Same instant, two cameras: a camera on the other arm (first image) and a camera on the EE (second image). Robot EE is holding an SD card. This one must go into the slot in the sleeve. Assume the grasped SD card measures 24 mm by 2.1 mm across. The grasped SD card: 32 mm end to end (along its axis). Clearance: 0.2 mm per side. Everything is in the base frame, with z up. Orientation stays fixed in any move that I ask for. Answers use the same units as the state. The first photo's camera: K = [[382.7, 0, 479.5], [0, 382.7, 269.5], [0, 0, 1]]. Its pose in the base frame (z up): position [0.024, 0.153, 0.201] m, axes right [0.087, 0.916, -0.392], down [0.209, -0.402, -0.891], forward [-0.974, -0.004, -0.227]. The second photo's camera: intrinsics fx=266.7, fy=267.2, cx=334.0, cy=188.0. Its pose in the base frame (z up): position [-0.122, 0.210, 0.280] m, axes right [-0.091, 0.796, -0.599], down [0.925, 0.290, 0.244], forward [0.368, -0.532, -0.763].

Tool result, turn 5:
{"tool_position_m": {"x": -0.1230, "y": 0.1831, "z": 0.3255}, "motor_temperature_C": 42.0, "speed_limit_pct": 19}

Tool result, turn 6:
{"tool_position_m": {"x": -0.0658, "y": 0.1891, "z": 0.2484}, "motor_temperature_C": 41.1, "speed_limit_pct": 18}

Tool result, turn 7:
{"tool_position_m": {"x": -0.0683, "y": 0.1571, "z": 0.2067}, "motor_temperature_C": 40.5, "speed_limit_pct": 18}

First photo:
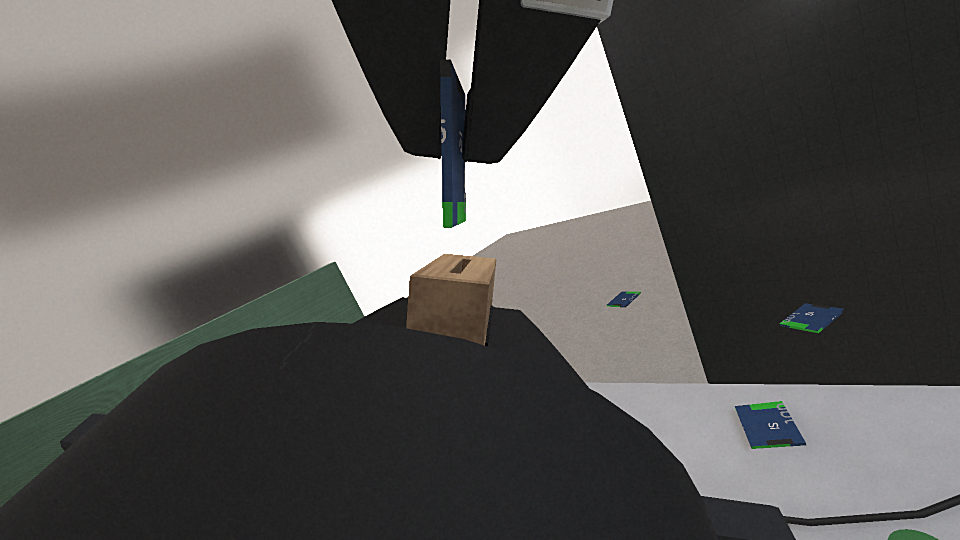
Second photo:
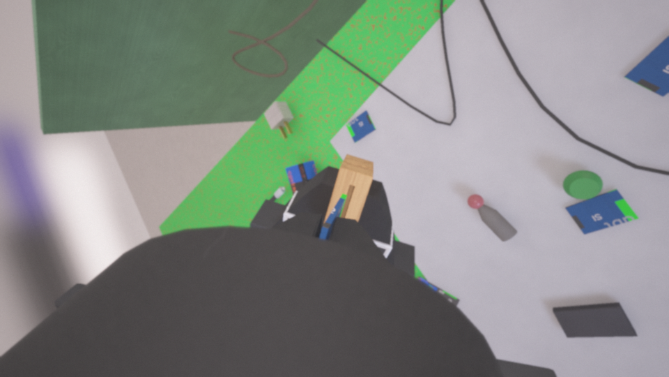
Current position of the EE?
{"x": -0.0683, "y": 0.1571, "z": 0.2067}
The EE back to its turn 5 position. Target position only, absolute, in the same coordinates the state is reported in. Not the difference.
{"x": -0.1230, "y": 0.1831, "z": 0.3255}
